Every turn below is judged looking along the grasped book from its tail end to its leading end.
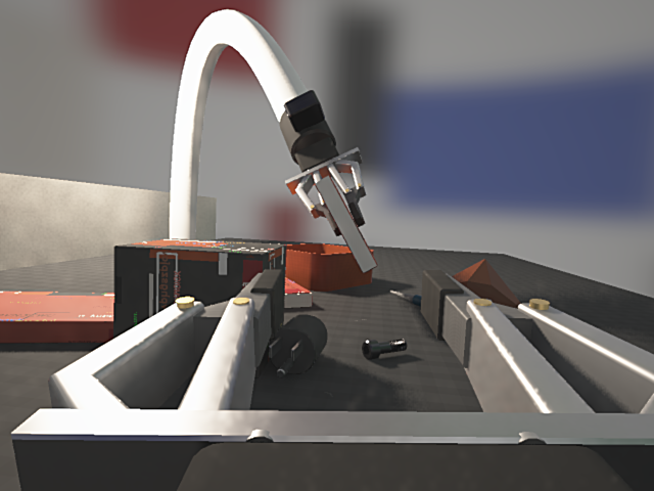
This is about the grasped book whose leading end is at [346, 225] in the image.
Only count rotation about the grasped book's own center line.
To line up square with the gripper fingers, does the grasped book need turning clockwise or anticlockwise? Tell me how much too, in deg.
4.2 degrees anticlockwise
